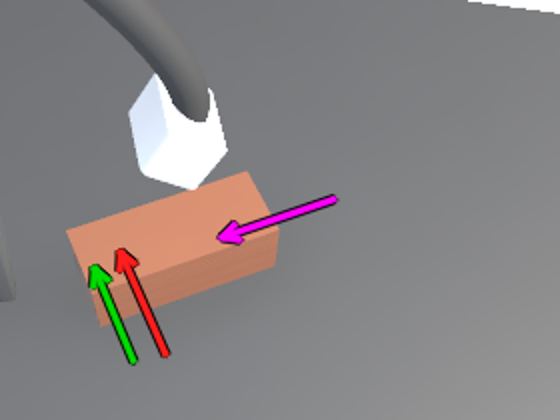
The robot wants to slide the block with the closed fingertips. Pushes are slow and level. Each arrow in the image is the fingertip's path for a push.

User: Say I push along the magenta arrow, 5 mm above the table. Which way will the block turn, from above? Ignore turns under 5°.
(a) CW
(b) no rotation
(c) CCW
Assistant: b
